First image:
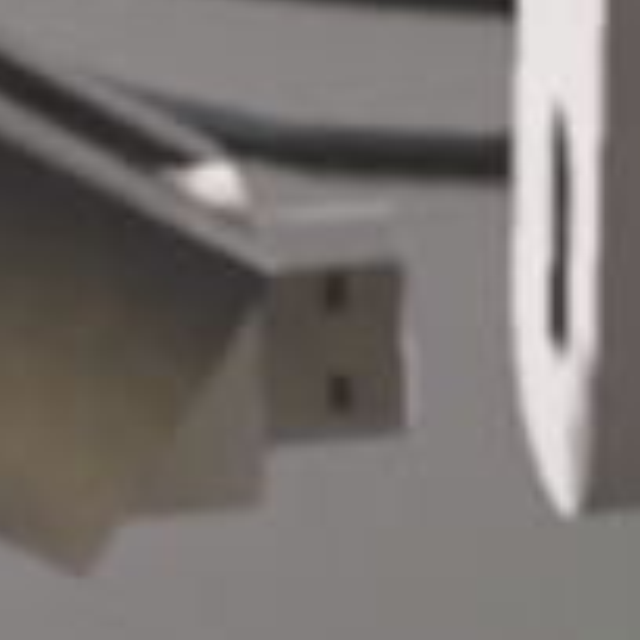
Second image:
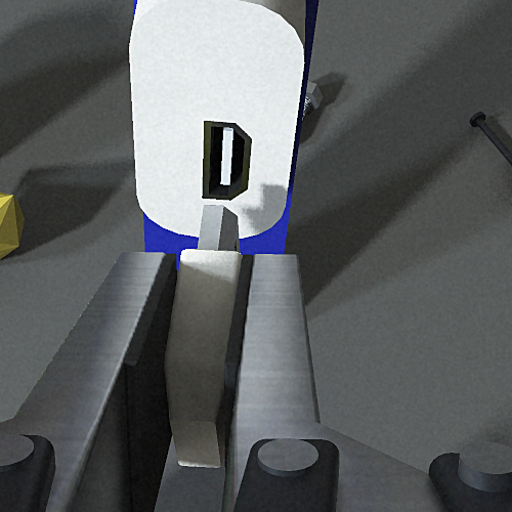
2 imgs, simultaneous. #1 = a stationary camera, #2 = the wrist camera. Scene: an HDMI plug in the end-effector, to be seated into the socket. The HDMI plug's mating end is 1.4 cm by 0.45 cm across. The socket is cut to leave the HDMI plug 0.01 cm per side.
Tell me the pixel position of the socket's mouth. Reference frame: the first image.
(560, 236)
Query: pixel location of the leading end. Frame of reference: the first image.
(404, 323)
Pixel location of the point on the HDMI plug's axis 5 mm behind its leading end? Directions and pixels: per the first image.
(320, 330)
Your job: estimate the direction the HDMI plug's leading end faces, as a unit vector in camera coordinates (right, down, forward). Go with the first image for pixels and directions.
[0.99, -0.09, 0.13]
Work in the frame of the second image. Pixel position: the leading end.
(223, 235)
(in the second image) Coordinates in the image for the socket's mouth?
(226, 162)
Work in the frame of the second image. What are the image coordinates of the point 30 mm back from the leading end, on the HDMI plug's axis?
(197, 433)
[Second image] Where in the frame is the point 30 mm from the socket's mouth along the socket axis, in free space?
(210, 342)
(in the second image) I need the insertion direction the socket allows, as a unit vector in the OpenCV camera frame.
[0.02, -0.78, 0.63]
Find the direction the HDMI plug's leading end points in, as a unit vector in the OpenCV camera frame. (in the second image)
[0.06, -0.80, 0.60]
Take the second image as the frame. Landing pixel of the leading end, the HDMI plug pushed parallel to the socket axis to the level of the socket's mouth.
(227, 185)
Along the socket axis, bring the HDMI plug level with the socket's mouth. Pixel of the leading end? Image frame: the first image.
(560, 312)
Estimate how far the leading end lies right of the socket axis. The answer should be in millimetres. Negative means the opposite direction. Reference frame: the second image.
0.4
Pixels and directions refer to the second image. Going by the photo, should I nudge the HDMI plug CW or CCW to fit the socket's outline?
Nudge it 5° CW.
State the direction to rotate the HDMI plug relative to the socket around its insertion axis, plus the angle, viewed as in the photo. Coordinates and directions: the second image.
clockwise, 5°
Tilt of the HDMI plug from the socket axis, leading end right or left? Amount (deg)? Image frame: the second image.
Right, 2 deg
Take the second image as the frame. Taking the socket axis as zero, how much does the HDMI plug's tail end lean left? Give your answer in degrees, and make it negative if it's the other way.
2
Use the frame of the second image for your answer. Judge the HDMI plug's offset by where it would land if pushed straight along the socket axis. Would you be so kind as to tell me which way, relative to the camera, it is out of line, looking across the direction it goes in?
Away from the camera
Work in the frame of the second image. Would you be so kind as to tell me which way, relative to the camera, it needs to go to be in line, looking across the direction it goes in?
Toward the camera
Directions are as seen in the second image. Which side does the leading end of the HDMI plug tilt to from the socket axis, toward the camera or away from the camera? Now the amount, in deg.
Toward, 2 deg
